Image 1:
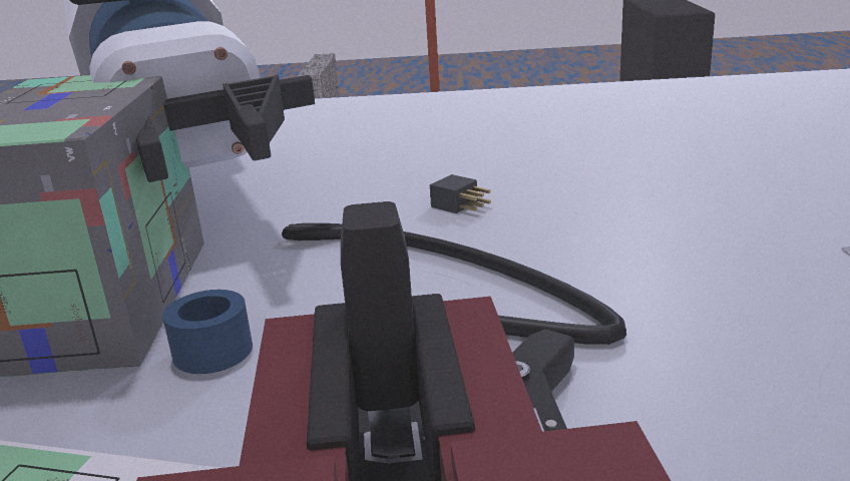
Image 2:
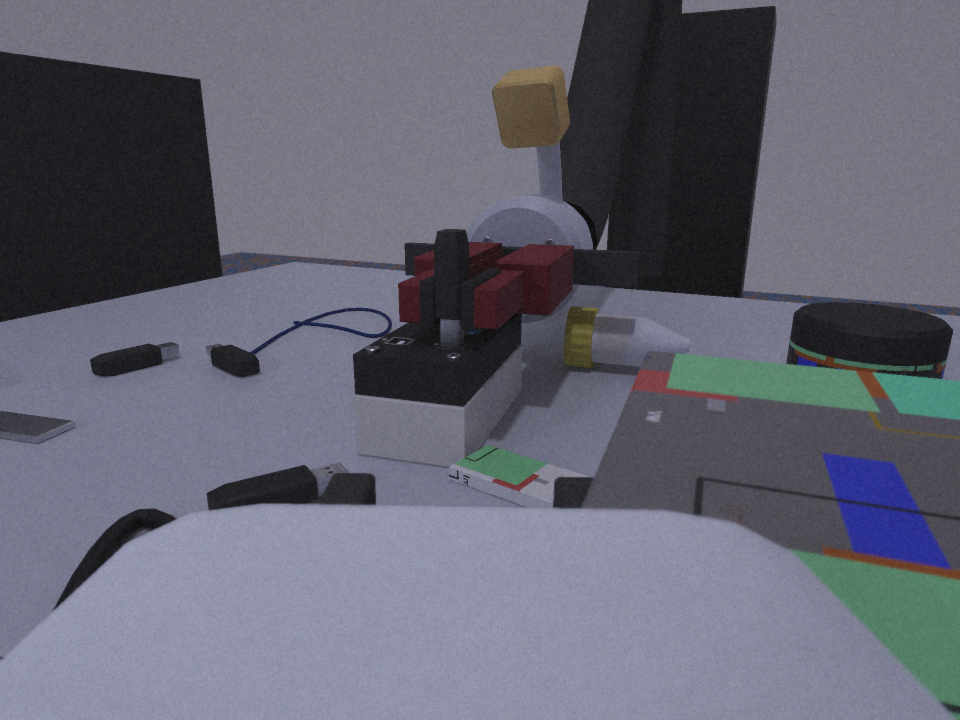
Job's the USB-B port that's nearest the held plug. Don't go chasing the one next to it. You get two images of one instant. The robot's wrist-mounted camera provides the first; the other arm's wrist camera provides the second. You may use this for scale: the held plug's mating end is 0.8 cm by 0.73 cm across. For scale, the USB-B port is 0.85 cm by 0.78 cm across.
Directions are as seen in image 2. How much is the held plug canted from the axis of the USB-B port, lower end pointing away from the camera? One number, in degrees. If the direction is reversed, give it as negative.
0

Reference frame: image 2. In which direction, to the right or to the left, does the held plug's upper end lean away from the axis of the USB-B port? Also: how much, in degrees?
0°
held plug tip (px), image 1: (392, 442)
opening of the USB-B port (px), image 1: (392, 443)
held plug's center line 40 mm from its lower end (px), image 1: (372, 242)
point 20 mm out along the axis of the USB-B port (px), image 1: (382, 349)
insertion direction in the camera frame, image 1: [0.06, 0.91, 0.41]
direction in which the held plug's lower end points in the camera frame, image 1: [0.06, 0.91, 0.41]
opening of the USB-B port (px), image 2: (453, 345)
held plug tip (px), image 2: (453, 345)
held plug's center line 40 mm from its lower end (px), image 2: (451, 243)
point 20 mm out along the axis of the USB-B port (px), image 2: (452, 296)
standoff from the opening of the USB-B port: 0.2 mm
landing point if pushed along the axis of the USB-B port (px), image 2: (453, 345)
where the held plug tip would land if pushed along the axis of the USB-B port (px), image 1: (392, 443)
